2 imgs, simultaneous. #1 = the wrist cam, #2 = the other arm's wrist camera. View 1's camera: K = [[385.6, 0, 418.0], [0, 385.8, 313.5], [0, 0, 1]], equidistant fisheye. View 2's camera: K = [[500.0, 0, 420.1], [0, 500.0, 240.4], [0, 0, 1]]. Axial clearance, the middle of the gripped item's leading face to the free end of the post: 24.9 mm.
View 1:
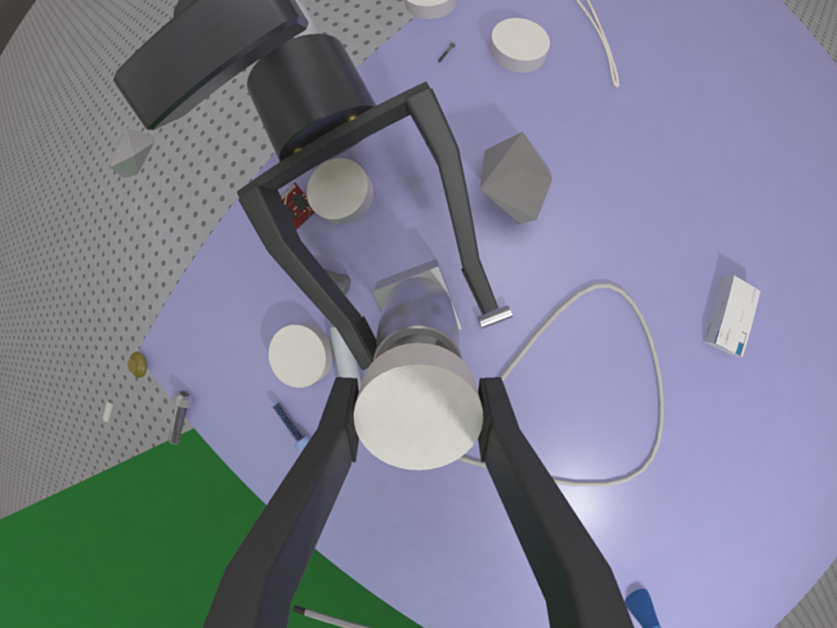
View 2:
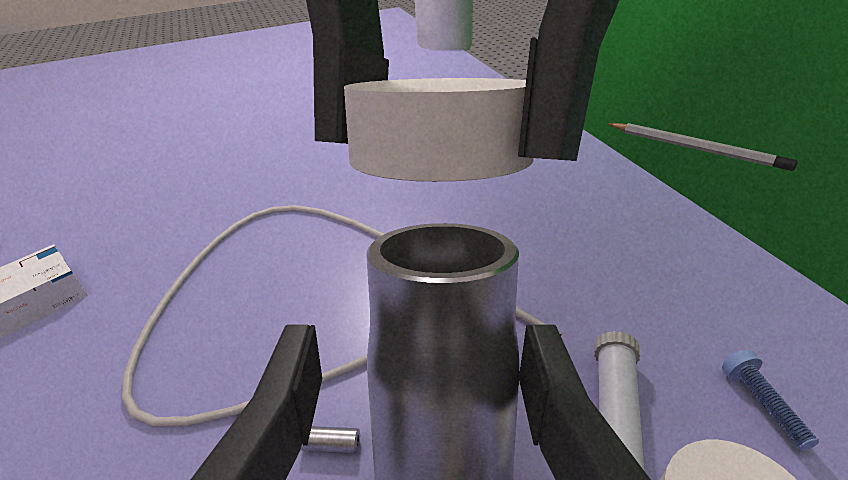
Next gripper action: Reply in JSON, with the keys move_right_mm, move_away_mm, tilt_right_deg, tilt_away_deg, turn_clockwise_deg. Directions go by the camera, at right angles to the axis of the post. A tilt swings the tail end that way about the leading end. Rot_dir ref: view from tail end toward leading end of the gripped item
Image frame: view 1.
{"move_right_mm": -0.3, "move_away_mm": 0.0, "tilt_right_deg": 0, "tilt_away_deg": 0, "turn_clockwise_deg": 0}
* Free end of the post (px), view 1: (417, 368)
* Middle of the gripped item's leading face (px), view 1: (418, 396)
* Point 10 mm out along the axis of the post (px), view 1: (417, 378)
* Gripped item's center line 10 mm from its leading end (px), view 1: (418, 409)
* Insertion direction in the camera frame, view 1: [0.00, -0.32, 0.95]
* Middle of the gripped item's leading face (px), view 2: (440, 159)
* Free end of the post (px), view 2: (442, 247)
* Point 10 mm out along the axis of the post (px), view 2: (441, 213)
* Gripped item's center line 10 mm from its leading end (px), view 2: (440, 120)
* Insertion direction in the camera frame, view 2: [0.02, 0.93, 0.36]
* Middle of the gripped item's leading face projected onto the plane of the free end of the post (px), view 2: (441, 246)
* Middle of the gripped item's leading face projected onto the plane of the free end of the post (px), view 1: (418, 368)
